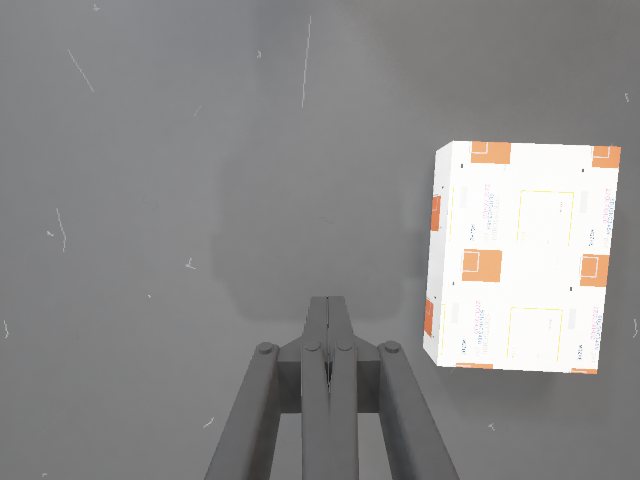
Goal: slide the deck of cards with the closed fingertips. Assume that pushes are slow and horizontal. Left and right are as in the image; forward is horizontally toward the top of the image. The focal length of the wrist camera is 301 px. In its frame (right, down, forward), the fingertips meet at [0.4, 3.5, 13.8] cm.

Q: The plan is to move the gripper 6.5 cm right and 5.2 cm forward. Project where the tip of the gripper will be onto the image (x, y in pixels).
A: [475, 200]

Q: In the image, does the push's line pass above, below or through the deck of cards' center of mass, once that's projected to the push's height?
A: Above it

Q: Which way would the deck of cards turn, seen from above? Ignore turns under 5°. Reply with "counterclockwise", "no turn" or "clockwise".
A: clockwise
